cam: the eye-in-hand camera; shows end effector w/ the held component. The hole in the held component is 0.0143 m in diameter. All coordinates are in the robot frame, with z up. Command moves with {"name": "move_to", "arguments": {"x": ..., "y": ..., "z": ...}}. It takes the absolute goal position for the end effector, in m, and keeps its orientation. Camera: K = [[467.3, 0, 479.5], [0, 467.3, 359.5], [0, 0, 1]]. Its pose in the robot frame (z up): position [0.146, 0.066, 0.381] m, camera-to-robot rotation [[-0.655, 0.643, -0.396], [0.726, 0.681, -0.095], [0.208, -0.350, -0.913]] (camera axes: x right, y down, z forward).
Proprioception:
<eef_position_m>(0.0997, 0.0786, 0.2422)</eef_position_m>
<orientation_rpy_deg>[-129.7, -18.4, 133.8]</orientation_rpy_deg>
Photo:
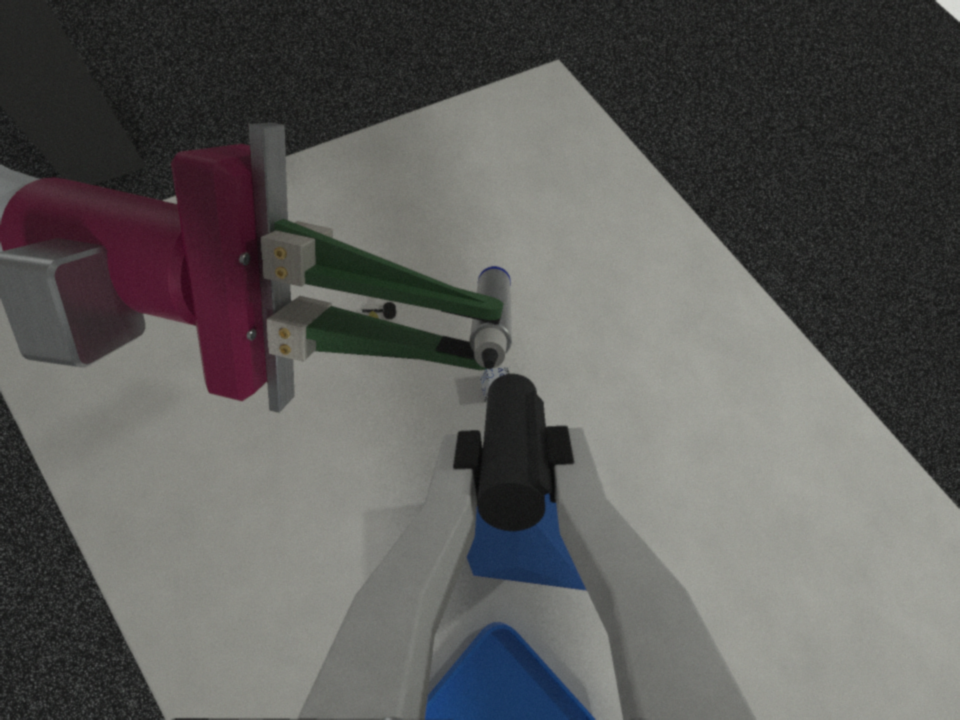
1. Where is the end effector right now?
(0.0997, 0.0786, 0.2422)
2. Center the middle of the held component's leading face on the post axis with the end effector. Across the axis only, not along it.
{"name": "move_to", "arguments": {"x": 0.1038, "y": 0.0700, "z": 0.2430}}
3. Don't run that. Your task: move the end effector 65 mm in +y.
{"name": "move_to", "arguments": {"x": 0.0997, "y": 0.1436, "z": 0.2422}}
